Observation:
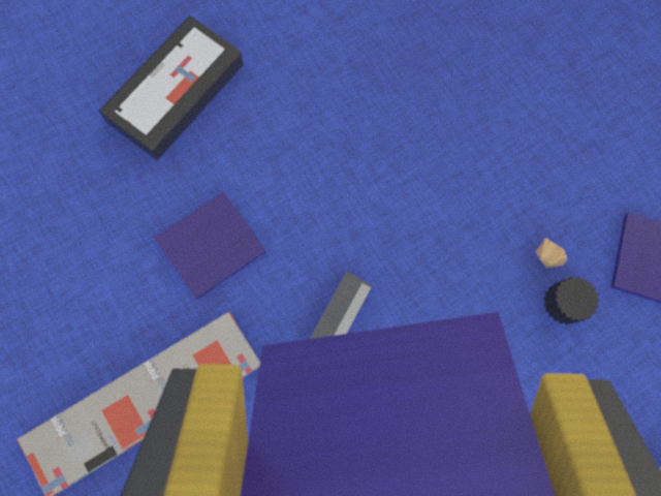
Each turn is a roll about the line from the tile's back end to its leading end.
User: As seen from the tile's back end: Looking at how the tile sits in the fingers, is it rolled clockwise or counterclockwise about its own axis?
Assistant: Counterclockwise

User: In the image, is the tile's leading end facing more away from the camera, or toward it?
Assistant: Away
